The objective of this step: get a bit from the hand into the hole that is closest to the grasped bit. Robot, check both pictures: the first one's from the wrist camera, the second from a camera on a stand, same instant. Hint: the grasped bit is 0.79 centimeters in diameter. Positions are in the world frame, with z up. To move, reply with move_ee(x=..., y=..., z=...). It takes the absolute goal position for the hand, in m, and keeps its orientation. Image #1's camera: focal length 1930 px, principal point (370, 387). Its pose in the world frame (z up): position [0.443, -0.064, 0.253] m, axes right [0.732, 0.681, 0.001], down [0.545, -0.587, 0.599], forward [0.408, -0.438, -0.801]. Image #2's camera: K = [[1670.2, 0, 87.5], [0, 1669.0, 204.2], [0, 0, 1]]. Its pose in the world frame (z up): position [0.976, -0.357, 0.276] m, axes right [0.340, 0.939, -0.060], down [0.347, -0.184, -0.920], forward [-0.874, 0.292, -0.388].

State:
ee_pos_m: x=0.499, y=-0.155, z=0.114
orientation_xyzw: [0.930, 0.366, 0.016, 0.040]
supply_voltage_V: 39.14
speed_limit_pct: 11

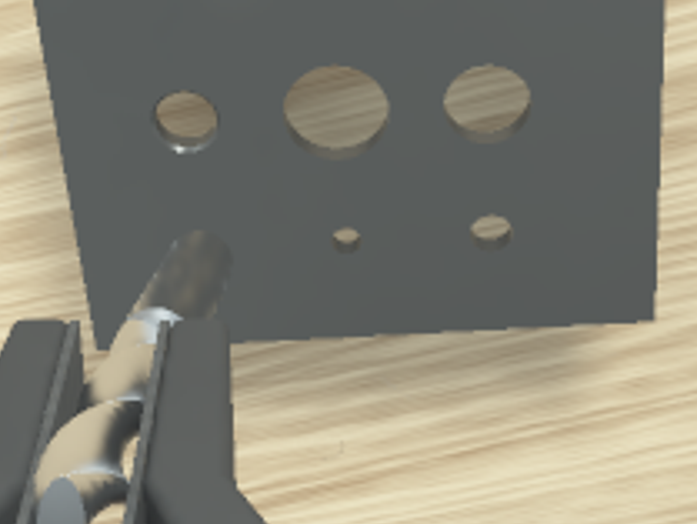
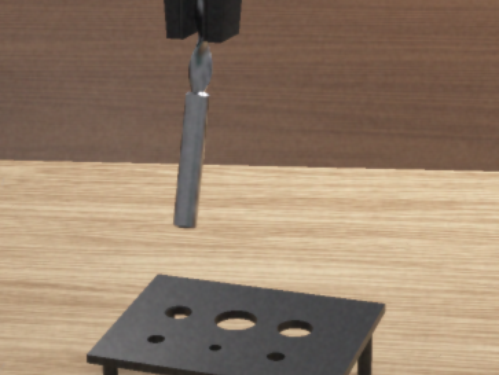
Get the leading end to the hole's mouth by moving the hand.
move_ee(x=0.495, y=-0.157, z=0.082)

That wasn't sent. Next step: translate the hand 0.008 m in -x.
move_ee(x=0.491, y=-0.155, z=0.114)

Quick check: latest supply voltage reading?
39.14 V
